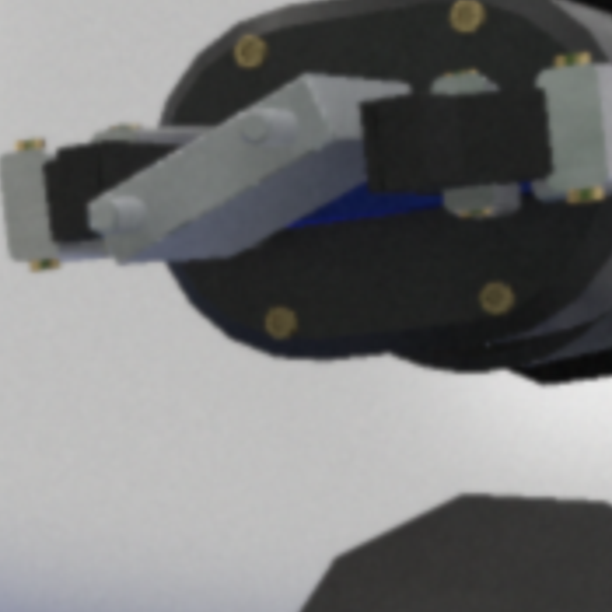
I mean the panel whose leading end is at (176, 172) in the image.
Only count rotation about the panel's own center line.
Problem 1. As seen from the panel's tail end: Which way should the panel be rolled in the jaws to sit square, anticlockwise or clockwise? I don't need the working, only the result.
anticlockwise

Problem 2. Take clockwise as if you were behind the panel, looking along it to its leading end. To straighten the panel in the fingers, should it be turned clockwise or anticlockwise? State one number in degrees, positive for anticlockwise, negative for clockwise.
20.4

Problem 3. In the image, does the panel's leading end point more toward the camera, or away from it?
toward
